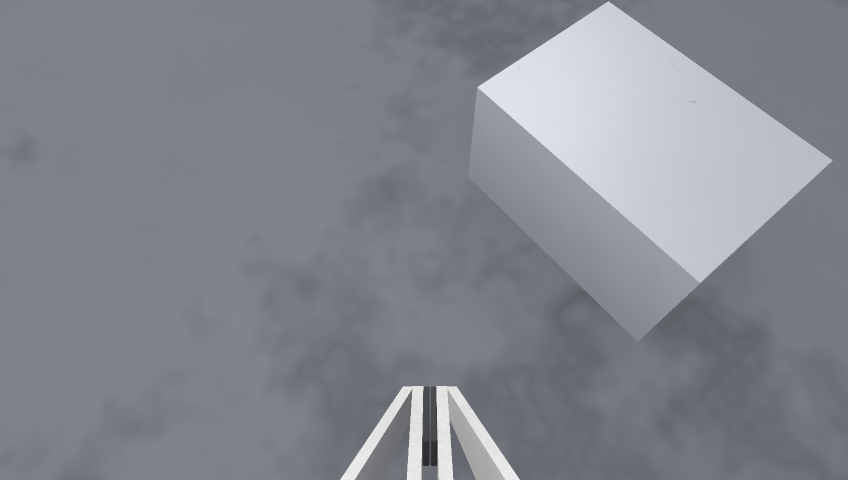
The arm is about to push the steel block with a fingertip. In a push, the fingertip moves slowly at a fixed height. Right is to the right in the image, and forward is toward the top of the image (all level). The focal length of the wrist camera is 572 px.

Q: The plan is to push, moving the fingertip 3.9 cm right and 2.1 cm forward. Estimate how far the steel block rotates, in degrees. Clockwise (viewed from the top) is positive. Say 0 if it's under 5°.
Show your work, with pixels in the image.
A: The push goes from (429, 398) to (636, 282).
In the image, it goes mostly right.
The center of mass is at (622, 169). Projected to the push's height, it's at (609, 196).
The push's line passes below the center of mass.
Pushing right, below the center of mass, turns it counterclockwise.
Answer: -17
